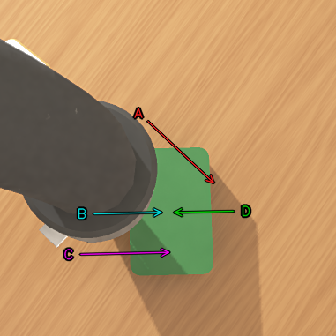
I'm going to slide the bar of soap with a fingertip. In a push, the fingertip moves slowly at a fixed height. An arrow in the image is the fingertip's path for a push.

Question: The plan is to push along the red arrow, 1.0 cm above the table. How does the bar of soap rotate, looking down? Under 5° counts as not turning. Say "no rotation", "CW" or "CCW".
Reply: CW
